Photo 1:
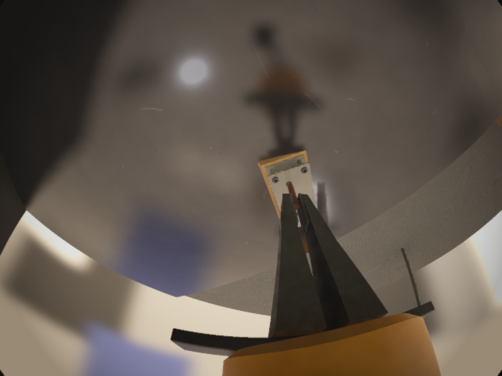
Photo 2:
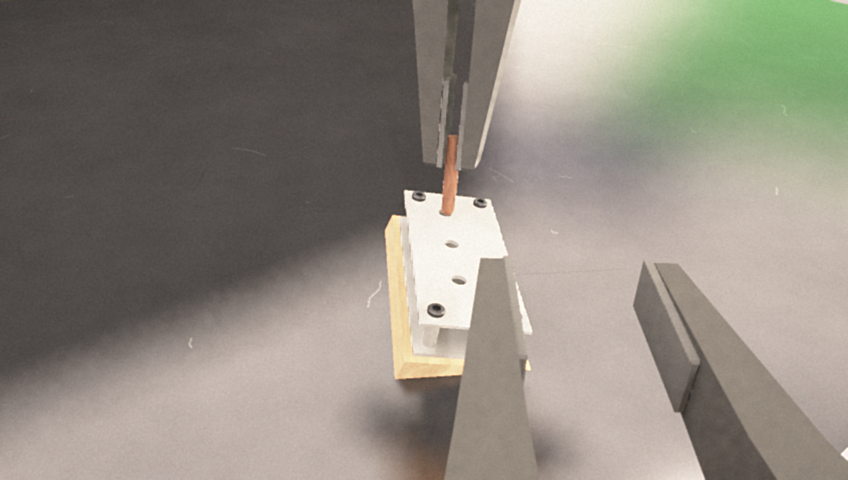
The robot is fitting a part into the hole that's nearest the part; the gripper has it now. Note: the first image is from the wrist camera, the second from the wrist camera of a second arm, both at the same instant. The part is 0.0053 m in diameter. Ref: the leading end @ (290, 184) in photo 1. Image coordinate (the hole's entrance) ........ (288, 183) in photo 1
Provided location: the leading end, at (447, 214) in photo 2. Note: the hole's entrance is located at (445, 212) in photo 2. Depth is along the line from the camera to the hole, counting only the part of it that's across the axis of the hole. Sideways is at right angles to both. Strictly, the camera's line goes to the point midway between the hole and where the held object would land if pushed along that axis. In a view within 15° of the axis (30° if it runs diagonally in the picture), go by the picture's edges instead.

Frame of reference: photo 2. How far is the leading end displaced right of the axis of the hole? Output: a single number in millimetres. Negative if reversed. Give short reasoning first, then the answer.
Leading end at (447, 214), hole at (445, 212)
Gap along the axis ≈ 0.3 mm
Pushed straight in, it lands at (447, 215)
Its miss has a component of 2.5 px right
Scale that way ≈ 2.5 px/mm
Offset = 2.5 / 2.5 = 1.0 mm
Final answer: 1.0
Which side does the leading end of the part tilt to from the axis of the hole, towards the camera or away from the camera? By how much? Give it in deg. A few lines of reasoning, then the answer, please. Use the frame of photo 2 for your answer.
Leading end at (447, 214)
30 mm back along its center line: (454, 141)
If it were straight, that would be at (462, 147)
The difference has a component of 5.1 px away from the camera
At about 1.12 px/mm, that's 5.1 / 1.12 = 4.6 mm
Its rear end leans asin(4.6 / 30) = 9° that way, so its leading end points towards the camera
Final answer: 9 degrees towards
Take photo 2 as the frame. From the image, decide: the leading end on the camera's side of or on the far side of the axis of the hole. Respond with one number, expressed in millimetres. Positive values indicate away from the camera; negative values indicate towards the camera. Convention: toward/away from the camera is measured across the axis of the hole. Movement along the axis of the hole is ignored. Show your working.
Photo 2: leading end at (447, 214), hole at (445, 212)
Photo 1: leading end at (290, 184), hole at (288, 183)
Let g be the gap along the axis, d the offset away from photo 2's camera, and s the offset to the right in photo 2
s ≈ 1.0 mm
In photo 2 it looks -0.5 mm out along the axis: 0.86 g + 0.51 d = -0.5
In photo 1 it looks 1.4 mm out along the axis: 0.67 g - 0.7 d + 0.23 s = 1.4
Solving: g = 0.3 mm, d = -1.4 mm
Final answer: -1.4
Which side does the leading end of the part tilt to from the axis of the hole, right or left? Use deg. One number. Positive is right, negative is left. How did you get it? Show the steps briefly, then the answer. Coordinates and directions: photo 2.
Leading end at (447, 214)
30 mm back along its center line: (454, 141)
If it were straight, that would be at (462, 147)
The difference has a component of 9.3 px left
At about 2.65 px/mm, that's 9.3 / 2.65 = 3.5 mm
Its rear end leans asin(3.5 / 30) = 7° that way, so its leading end points right
Final answer: 7
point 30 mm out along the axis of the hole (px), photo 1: (298, 208)
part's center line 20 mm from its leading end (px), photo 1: (293, 198)
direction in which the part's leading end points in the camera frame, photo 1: [0.03, -0.53, 0.85]
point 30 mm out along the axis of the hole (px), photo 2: (460, 145)
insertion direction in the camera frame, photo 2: [-0.17, 0.82, 0.55]
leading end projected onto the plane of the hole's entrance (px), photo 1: (289, 184)
